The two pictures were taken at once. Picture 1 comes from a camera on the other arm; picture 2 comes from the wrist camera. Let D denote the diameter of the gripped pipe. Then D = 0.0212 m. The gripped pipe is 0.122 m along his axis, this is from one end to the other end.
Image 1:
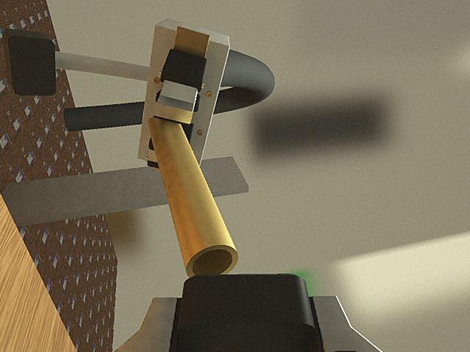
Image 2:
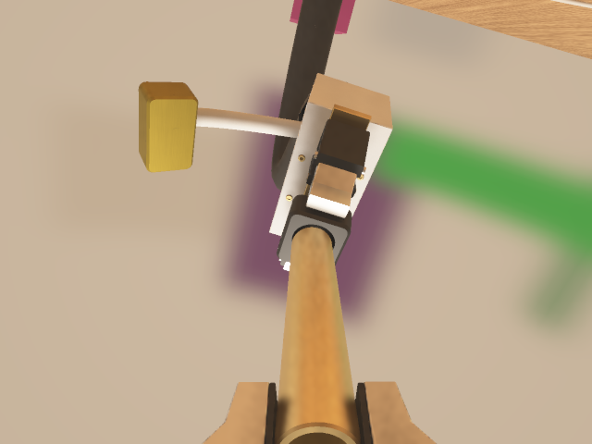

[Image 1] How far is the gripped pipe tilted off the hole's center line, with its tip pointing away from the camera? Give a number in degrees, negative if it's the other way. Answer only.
-3
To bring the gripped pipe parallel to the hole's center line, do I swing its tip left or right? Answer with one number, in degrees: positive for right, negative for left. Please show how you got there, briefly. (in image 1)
Tip at (212, 264)
50 mm back along its center line: (186, 188)
If it were straight, that would be at (217, 181)
The difference has a component of 31.2 px left
At about 1.95 px/mm, that's 31.2 / 1.95 = 16.0 mm
Its tail end leans asin(16.0 / 50) = 19° that way, so its tip points right
Final answer: -19
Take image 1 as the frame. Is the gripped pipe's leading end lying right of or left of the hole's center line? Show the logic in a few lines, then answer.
Tip at (212, 264), hole at (235, 300)
Gap along the axis ≈ 14.0 mm
Pushed straight in, it lands at (210, 297)
Its miss has a component of 24.8 px left
Scale that way ≈ 2.8 px/mm
Offset = 24.8 / 2.8 = 8.9 mm
Final answer: Left
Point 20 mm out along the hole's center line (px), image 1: (235, 254)
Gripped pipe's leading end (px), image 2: (311, 246)
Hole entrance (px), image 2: (313, 241)
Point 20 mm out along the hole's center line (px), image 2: (308, 266)
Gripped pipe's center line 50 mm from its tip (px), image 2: (313, 296)
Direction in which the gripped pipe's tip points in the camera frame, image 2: [0.03, -0.35, 0.94]
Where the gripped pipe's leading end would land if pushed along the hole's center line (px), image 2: (314, 229)
